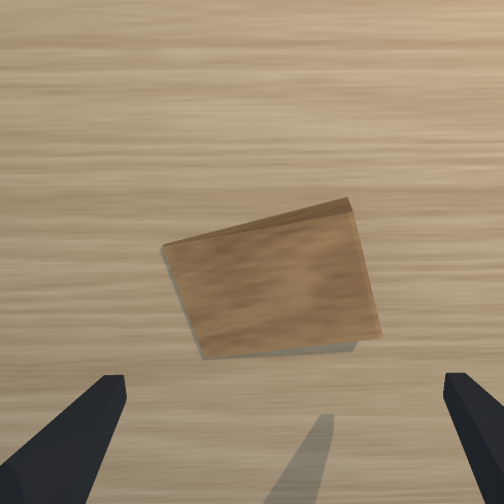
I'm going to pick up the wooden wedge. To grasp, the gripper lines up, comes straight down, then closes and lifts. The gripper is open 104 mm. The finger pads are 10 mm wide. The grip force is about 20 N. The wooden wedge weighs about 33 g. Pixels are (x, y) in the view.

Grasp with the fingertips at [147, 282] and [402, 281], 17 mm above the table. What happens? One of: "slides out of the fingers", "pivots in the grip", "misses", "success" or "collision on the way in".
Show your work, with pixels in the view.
Way in: clear.
The fingers overlap it by 3 mm from their tips.
They meet a corner or a slope.
That's too steep for friction to hold.
Answer: slides out of the fingers
